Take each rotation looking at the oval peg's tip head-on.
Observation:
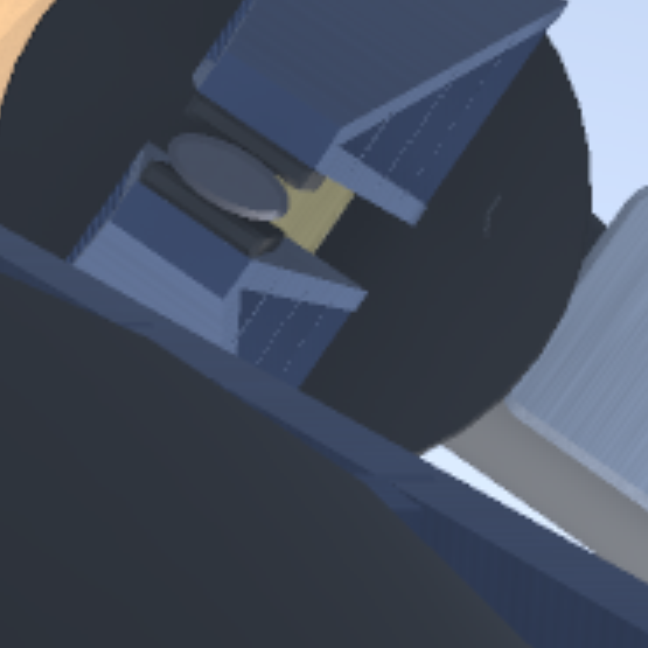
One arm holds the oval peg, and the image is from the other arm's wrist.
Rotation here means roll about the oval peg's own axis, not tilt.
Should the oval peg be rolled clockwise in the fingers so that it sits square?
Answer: yes
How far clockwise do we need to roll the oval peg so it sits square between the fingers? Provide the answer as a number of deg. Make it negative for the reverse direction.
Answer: +3.9
